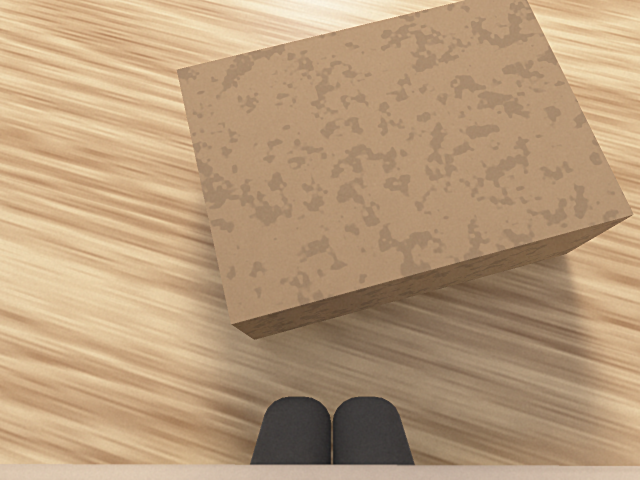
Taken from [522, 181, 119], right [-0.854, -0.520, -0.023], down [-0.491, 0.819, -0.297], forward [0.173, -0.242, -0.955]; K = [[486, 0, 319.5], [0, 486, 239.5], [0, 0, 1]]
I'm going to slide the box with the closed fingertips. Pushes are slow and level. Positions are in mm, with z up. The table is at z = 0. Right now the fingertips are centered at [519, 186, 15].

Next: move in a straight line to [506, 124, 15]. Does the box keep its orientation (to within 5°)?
No.

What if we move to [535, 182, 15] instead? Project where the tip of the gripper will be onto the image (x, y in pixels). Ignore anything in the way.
[275, 357]
